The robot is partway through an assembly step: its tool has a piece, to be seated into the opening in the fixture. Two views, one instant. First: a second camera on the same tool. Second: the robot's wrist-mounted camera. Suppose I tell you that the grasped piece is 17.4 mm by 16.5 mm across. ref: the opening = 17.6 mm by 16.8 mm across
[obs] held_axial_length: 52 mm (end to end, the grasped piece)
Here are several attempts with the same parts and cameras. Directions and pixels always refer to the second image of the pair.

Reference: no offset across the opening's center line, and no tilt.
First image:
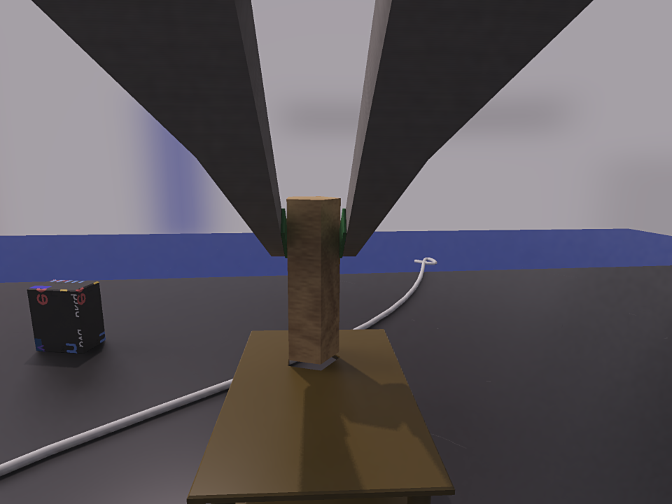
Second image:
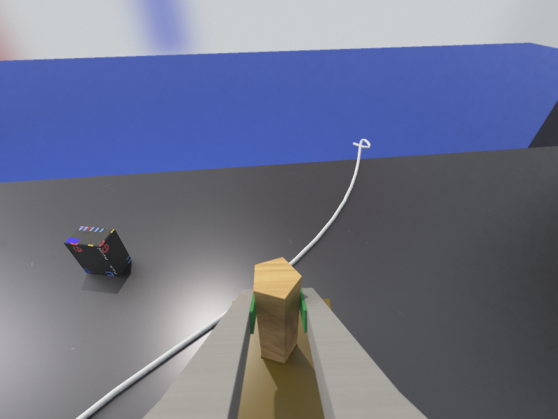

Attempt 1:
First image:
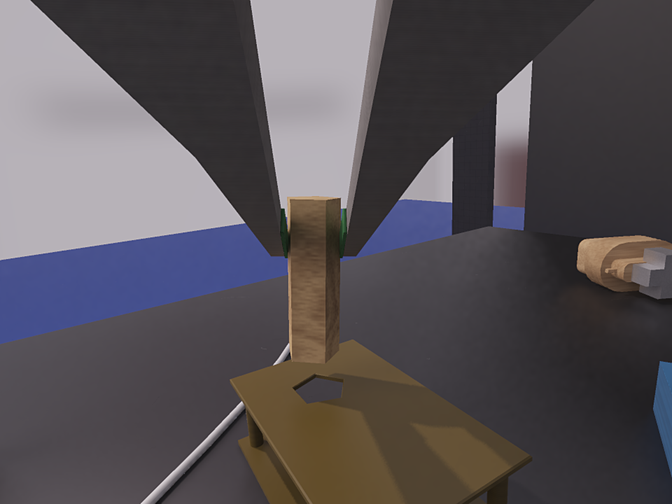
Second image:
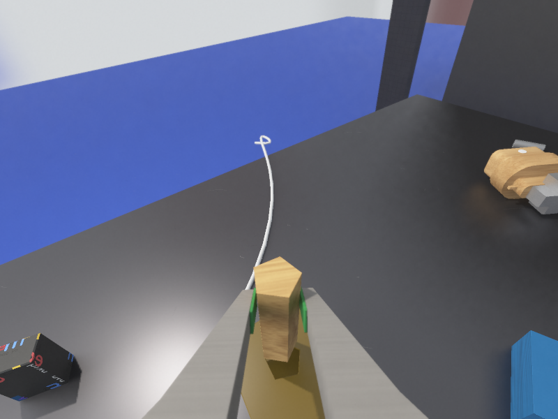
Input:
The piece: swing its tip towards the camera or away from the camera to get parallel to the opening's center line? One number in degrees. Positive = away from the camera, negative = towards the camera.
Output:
1
